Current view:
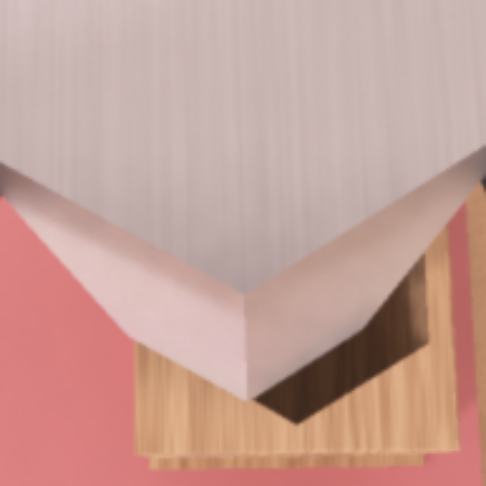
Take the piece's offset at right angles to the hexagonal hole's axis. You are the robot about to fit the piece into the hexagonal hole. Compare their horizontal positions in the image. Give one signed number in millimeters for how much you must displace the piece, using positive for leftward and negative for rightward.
-8 mm
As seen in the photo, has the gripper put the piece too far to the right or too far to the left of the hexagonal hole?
It has put it too far to the left.
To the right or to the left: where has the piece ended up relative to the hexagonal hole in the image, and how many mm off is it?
To the left, 8 mm
